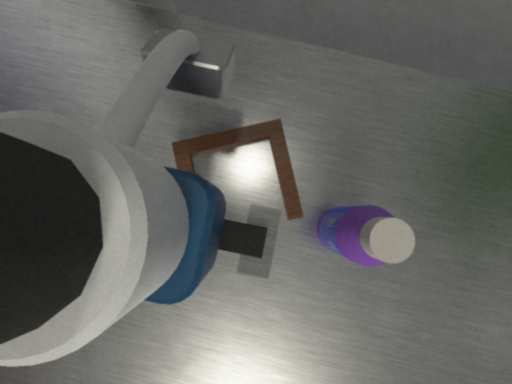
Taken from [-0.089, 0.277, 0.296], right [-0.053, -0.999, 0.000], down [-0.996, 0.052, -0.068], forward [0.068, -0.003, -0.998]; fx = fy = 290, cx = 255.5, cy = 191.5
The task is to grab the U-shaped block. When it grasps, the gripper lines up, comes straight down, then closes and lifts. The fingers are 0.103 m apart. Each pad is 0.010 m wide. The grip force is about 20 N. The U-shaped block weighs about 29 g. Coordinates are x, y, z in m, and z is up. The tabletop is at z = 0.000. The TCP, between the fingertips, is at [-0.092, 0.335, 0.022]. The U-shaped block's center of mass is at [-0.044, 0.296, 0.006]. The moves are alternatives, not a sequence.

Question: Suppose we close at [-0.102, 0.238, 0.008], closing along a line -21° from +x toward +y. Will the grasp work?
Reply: No.

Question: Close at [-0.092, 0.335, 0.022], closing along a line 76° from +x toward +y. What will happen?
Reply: The fingers miss it, and close on air.

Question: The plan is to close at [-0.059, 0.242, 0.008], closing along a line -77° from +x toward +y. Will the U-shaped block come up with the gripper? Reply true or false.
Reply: true

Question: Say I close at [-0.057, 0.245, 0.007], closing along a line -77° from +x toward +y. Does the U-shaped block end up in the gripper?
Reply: Yes.

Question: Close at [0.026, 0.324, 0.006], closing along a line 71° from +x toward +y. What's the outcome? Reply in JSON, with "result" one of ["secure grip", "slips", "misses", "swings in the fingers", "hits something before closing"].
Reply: {"result": "misses"}

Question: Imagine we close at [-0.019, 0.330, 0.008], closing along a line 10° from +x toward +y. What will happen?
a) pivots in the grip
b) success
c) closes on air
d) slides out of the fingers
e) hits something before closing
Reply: b

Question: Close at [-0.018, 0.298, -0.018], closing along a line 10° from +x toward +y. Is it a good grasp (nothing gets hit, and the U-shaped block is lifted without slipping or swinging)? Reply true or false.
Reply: false

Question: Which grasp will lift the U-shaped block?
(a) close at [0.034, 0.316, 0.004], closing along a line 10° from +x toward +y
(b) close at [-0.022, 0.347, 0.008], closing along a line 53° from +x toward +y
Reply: (b)
